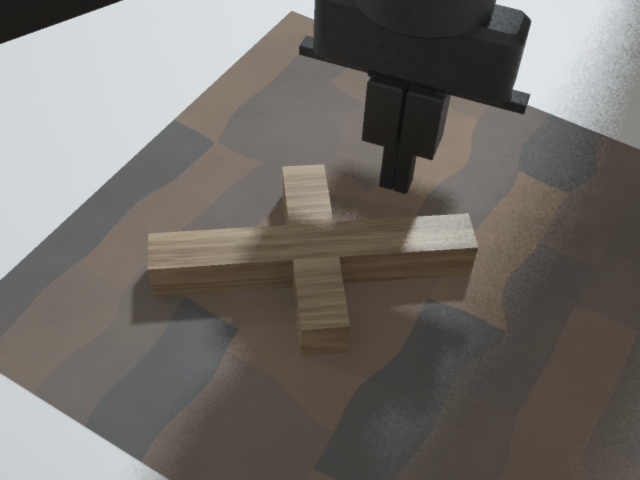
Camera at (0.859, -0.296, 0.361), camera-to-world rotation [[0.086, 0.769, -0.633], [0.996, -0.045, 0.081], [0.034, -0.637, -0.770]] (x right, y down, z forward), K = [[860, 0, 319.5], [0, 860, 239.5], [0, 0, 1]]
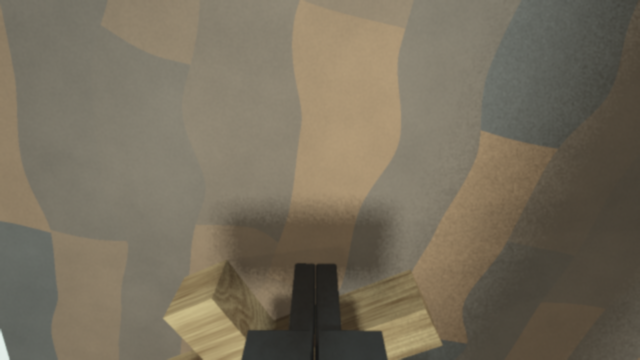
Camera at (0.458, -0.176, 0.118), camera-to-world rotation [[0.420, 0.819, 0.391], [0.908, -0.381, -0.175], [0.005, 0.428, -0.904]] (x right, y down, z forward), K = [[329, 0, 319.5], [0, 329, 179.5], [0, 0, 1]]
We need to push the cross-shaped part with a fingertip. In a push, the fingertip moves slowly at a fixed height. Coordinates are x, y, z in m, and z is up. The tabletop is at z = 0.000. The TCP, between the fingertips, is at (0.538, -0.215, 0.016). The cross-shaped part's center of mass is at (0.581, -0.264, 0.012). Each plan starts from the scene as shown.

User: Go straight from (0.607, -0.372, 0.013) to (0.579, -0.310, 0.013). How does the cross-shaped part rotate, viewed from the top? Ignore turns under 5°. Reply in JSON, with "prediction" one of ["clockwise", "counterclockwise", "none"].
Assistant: {"prediction": "clockwise"}

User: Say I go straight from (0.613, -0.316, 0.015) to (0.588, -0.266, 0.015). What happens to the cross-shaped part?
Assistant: It slides along with almost no turn.

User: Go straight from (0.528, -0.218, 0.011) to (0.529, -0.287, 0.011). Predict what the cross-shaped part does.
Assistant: It slides, and turns counterclockwise by about 30° (seen from above).

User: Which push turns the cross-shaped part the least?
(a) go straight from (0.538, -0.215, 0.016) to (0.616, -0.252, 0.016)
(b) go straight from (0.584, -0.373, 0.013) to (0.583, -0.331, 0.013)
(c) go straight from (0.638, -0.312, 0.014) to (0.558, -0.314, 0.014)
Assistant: (b)

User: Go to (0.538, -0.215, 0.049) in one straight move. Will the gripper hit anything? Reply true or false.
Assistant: false

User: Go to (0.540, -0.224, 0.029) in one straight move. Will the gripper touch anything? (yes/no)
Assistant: no

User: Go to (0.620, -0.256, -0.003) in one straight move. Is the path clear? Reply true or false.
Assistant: false
